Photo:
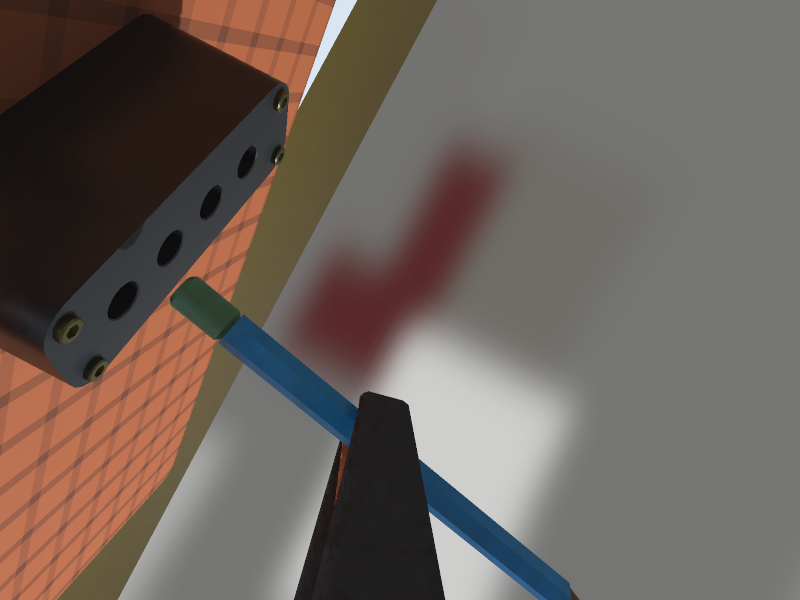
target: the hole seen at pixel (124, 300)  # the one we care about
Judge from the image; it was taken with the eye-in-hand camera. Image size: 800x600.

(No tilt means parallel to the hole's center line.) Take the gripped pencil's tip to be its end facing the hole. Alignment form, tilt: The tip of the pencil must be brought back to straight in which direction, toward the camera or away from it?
The tip must be brought back 15° away from the camera.
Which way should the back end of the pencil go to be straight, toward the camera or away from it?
Toward the camera, by 15°.
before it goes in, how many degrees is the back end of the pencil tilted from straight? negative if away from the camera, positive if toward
-15°
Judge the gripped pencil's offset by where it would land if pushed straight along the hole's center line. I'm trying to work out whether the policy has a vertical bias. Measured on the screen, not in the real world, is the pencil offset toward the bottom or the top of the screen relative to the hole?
Top
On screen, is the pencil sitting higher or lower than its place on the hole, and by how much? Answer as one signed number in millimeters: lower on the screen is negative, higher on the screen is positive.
+7.5 mm
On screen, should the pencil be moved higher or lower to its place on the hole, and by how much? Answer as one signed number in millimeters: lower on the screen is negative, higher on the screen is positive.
-7.5 mm
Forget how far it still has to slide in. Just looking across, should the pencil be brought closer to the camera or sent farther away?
farther away
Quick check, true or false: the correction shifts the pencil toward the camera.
False
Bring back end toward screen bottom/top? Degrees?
Toward screen top, 11°
